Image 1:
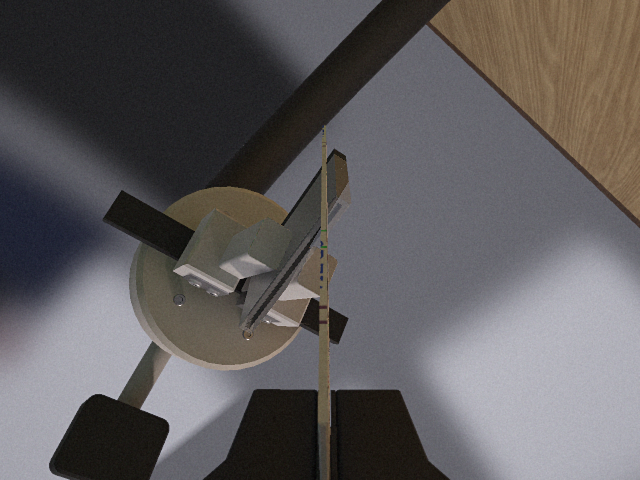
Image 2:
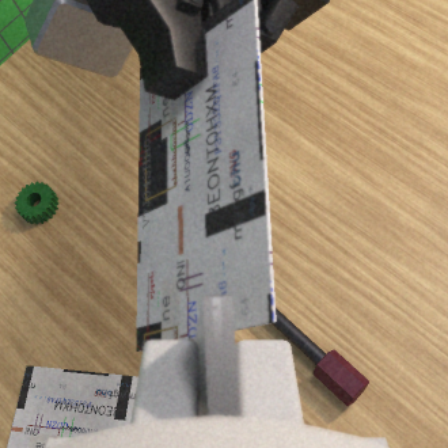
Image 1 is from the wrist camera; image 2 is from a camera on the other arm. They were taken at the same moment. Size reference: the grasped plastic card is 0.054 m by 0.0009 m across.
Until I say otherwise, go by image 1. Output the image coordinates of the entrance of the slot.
[290, 271]
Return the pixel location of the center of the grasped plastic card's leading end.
[325, 218]
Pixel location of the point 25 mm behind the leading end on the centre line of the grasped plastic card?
[326, 269]
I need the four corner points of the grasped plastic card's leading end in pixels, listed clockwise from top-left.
[322, 130], [326, 130], [328, 289], [325, 289]
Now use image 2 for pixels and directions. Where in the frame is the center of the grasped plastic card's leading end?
[198, 338]
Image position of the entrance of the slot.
[208, 326]
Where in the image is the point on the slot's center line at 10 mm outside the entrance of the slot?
[206, 279]
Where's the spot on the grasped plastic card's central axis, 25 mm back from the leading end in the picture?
[196, 237]
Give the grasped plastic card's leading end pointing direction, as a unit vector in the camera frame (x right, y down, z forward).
[0.03, 0.92, -0.38]
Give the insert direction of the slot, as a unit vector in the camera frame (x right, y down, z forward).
[0.06, 0.91, -0.41]
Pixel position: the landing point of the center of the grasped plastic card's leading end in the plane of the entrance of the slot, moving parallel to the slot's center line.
[198, 344]
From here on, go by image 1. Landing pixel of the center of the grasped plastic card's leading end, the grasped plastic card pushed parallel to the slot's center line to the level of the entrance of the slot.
[325, 216]
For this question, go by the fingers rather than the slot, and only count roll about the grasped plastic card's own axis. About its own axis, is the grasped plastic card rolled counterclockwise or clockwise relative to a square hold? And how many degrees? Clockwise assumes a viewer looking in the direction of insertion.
1° counterclockwise
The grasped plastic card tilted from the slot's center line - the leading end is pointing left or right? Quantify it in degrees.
0°
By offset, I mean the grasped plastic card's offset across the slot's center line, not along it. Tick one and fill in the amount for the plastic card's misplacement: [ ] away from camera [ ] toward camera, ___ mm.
Toward camera, 19.7 mm
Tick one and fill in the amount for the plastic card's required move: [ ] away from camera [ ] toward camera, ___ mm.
Away from camera, 19.7 mm
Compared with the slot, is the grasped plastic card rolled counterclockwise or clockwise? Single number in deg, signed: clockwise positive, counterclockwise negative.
-35
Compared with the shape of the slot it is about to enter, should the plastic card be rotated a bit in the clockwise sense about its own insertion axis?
Yes
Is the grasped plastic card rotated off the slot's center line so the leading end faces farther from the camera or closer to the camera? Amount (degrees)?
2° closer
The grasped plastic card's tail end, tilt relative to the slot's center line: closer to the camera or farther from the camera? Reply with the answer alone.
farther
